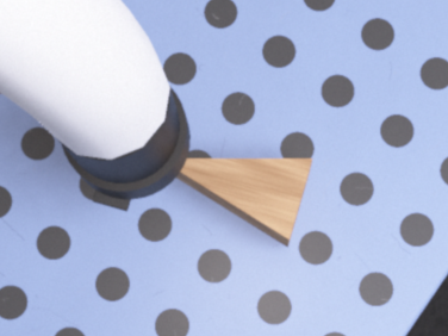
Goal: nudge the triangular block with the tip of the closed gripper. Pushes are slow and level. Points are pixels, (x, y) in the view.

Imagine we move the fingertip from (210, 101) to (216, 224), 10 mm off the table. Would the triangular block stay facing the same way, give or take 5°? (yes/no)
no
